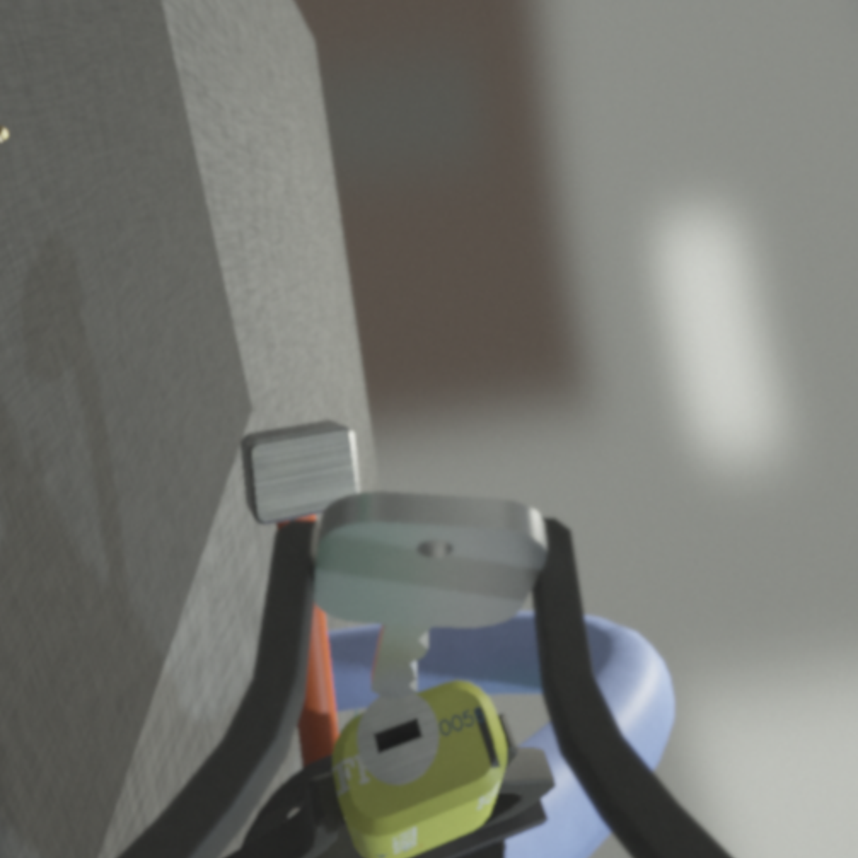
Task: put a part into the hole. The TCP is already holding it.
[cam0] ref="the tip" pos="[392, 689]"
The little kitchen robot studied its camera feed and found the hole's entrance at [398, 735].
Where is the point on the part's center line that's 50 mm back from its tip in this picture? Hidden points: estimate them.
[436, 525]

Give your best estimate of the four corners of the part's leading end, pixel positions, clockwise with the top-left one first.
[385, 680], [399, 680], [398, 698], [385, 698]

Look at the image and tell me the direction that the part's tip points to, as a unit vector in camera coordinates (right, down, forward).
[-0.13, 0.74, 0.66]

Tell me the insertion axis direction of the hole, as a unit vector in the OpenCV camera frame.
[-0.02, 0.72, 0.69]

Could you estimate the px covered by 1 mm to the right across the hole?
6.3

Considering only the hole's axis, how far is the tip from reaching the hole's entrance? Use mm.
Can't tell exactly from nearly end-on: roughly 2 to 18 mm. A side view would settle it.

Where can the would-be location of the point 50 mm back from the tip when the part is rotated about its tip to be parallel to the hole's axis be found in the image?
[381, 541]

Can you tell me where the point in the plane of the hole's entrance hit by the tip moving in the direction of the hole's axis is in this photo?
[393, 710]

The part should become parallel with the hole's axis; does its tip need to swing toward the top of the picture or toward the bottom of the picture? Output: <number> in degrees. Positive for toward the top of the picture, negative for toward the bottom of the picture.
2.3

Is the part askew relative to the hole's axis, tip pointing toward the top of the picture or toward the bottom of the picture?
down

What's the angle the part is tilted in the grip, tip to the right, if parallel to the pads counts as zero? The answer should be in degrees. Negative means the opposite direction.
-7.1

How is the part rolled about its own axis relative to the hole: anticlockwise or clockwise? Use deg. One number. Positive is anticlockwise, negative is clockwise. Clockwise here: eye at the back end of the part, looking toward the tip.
-17.9

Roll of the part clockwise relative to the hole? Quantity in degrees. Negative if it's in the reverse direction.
17.9

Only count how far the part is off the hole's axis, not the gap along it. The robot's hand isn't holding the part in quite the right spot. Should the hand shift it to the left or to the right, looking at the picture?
It should shift it to the right.

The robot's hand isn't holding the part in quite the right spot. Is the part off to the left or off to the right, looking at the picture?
It's off to the left.

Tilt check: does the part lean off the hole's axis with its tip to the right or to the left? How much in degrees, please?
left, 6.8 deg

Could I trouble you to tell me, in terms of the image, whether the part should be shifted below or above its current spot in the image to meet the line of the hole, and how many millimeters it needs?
Below, 3.5 mm

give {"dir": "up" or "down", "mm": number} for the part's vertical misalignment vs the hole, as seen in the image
{"dir": "up", "mm": 3.5}
